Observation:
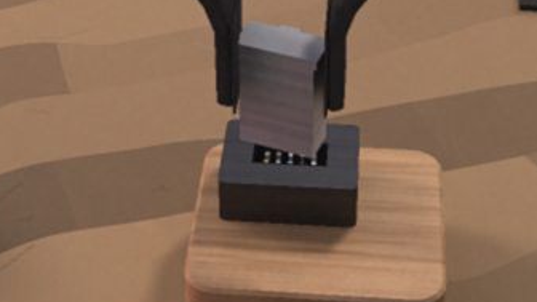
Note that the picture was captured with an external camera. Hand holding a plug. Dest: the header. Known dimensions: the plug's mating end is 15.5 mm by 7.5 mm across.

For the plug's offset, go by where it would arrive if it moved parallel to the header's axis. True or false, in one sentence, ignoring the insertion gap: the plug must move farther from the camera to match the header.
True, it must move farther from the camera.

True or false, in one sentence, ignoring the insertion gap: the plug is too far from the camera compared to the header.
False, it is not too far from the camera.

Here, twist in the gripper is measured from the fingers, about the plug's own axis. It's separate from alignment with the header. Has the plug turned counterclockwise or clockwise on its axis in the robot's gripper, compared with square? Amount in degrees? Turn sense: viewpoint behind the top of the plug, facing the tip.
18 degrees clockwise

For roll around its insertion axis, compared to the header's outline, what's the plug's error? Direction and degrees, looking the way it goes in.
Clockwise 18°
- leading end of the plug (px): x=283, y=138
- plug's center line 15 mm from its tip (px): x=282, y=78
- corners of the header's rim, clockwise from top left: x=254, y=139, x=328, y=143, x=326, y=166, x=251, y=162
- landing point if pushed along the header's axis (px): x=283, y=188
